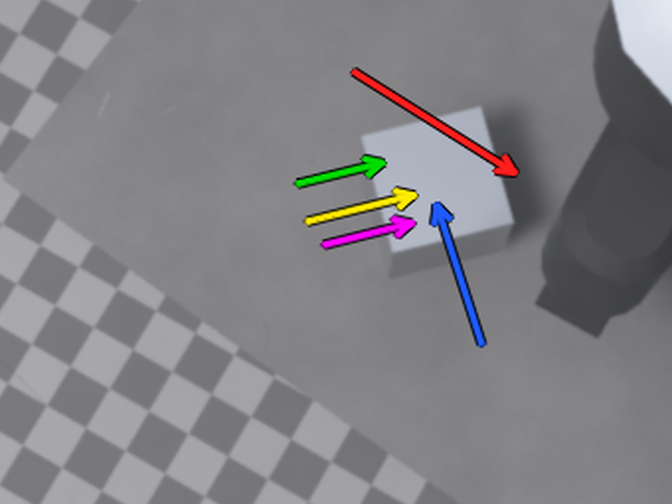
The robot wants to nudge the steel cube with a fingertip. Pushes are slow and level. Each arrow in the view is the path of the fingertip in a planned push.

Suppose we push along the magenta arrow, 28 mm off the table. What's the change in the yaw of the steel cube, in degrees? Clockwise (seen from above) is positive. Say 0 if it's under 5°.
-22
